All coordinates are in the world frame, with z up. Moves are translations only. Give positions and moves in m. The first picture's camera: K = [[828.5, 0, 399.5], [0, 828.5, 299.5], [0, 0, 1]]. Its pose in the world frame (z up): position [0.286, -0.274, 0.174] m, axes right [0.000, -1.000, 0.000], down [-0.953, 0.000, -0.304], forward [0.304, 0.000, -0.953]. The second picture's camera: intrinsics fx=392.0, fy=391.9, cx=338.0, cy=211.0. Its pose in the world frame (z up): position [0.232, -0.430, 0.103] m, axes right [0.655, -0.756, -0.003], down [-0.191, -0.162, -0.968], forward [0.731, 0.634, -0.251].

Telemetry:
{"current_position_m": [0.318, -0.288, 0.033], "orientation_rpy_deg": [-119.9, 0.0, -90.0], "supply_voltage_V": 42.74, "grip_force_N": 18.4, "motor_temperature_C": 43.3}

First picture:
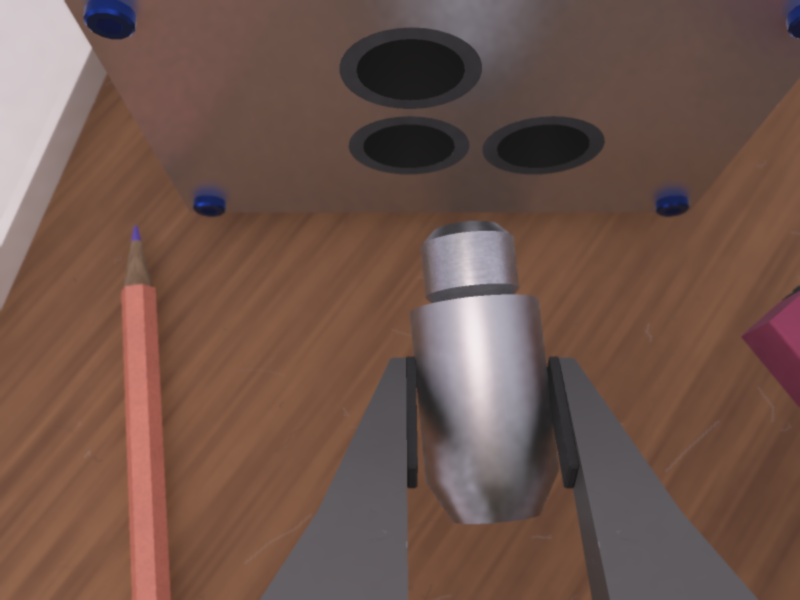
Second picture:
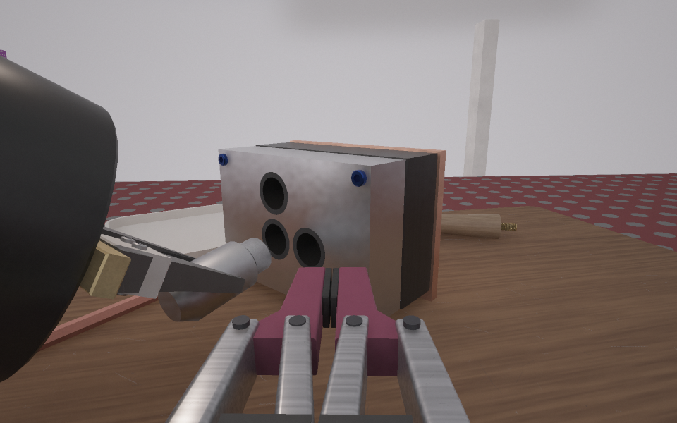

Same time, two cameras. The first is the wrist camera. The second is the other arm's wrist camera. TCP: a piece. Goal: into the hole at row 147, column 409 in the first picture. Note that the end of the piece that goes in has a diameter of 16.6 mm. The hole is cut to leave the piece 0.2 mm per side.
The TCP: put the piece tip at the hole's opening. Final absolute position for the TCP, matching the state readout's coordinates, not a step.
[0.335, -0.278, 0.033]
